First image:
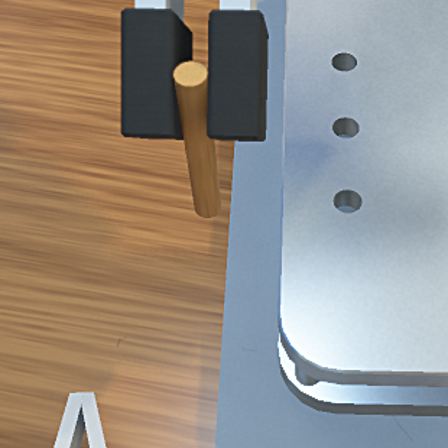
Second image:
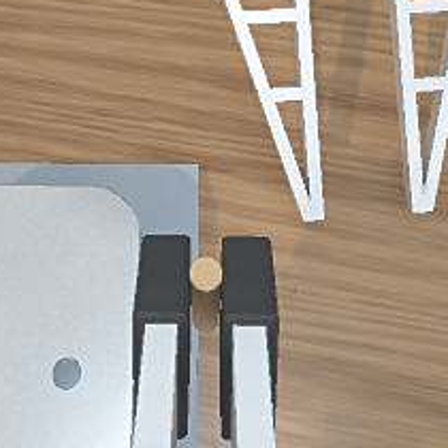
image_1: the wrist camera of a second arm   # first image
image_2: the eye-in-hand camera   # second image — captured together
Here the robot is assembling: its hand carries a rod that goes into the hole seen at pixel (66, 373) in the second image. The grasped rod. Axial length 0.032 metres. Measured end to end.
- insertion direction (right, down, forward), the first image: [0.02, 0.53, 0.85]
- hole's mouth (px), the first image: [347, 201]
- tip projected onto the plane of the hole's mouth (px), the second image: [205, 328]
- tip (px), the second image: [205, 318]
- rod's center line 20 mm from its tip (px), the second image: [205, 292]
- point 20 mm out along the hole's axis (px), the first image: [356, 129]
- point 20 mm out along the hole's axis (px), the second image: [49, 354]
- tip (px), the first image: [207, 207]
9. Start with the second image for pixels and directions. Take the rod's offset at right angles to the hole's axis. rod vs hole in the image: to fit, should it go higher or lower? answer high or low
low
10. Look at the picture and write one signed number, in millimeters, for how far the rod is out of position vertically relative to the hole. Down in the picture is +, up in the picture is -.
-7.3 mm
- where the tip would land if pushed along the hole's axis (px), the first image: [211, 233]
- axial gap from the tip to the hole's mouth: 8.3 mm
